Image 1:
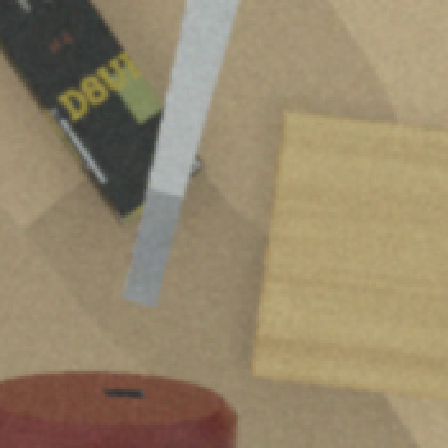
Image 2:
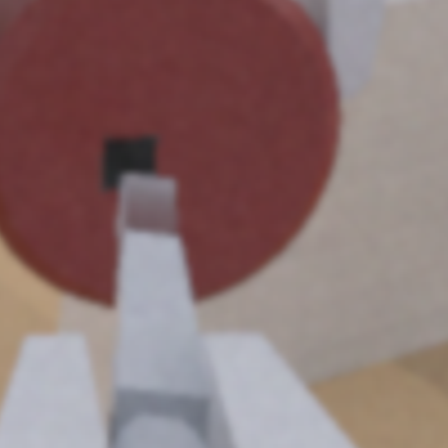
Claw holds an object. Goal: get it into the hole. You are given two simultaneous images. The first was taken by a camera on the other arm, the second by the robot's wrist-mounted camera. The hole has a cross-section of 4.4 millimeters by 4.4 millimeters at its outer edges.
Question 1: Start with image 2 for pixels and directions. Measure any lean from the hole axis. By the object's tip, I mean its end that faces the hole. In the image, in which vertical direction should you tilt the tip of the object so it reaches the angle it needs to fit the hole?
Down
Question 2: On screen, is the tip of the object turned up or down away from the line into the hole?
up
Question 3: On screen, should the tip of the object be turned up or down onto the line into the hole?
down
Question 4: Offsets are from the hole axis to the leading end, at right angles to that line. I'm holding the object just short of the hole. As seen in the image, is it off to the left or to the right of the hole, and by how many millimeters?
To the left, 1.2 mm
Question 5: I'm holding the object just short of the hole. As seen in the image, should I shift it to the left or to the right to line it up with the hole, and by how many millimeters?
To the right, 1.2 mm
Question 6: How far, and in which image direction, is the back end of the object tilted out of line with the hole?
12° to the left
